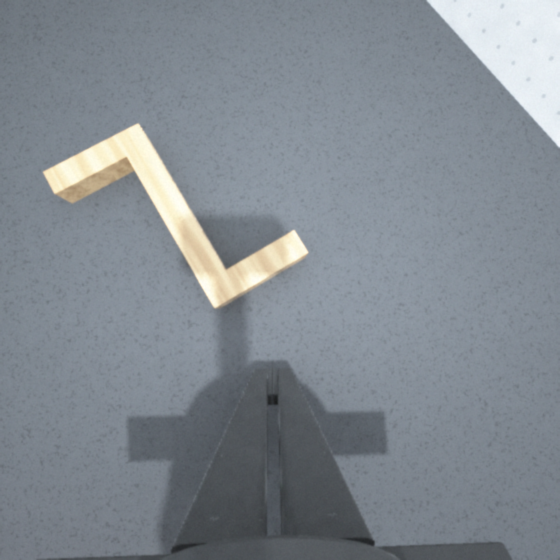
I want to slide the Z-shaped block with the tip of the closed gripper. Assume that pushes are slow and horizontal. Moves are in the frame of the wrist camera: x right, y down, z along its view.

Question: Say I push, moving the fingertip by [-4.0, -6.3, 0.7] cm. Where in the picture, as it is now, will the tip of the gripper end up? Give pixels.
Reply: [199, 254]

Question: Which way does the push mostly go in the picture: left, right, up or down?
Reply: up

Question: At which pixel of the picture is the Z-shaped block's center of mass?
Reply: [178, 216]

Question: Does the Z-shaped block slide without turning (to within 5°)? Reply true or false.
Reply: true
